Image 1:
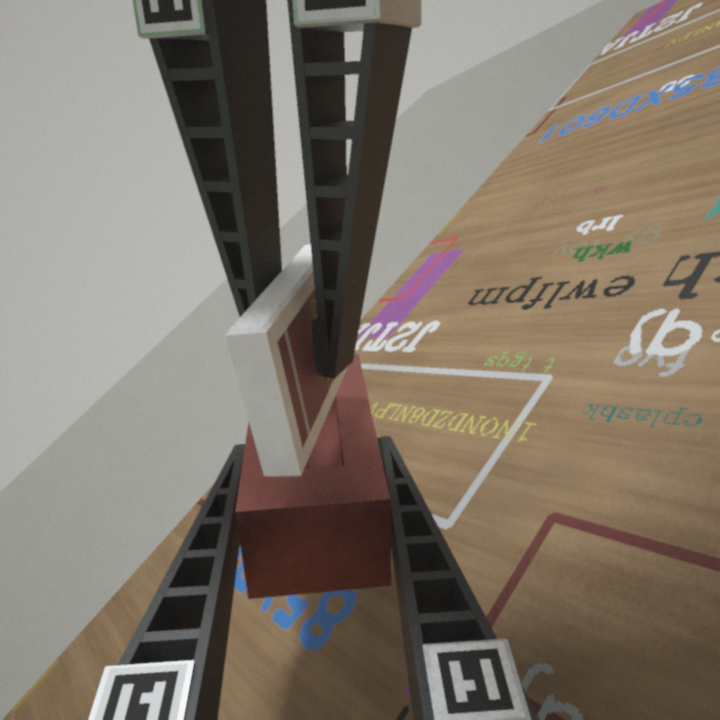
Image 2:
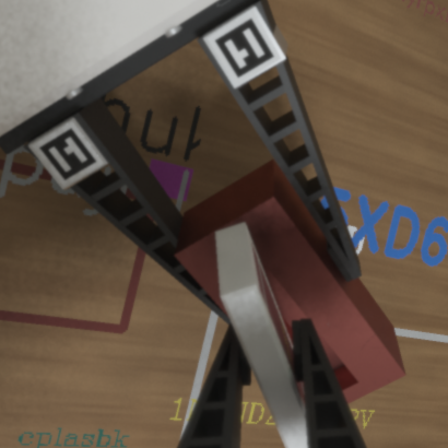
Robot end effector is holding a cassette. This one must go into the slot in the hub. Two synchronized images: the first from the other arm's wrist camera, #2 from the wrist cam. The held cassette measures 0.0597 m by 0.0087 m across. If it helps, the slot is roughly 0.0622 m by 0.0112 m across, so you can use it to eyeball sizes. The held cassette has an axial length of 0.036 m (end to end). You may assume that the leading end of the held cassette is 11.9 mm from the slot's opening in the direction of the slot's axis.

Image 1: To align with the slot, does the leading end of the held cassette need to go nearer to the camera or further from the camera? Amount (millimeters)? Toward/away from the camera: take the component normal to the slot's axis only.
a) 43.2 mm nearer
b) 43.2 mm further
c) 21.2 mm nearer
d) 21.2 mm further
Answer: d
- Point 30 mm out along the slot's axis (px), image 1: (312, 315)
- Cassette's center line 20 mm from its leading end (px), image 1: (301, 339)
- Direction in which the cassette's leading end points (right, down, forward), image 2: [-0.17, -0.43, 0.88]
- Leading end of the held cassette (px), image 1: (316, 408)

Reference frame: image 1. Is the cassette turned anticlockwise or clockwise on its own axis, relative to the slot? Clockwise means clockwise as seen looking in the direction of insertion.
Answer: Clockwise
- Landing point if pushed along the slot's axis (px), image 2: (263, 286)
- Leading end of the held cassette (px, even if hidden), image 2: (263, 309)
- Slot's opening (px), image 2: (297, 331)
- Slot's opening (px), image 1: (319, 408)

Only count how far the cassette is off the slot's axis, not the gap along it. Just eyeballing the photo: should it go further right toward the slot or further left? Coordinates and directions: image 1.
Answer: It should go further right.

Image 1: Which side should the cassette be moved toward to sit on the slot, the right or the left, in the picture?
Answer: right

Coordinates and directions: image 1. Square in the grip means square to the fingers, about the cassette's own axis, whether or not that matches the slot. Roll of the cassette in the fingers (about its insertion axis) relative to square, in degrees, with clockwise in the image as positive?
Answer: -14.0°

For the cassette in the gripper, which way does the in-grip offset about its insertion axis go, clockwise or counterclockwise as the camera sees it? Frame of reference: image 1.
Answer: counterclockwise
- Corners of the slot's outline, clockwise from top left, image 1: (300, 365), (332, 363), (344, 465), (300, 469)
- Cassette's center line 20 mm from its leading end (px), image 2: (270, 348)
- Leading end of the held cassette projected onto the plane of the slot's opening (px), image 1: (319, 446)

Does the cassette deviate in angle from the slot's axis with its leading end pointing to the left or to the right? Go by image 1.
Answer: Right

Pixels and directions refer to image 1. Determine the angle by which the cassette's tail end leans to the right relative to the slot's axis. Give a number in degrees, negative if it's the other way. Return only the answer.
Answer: -7.3
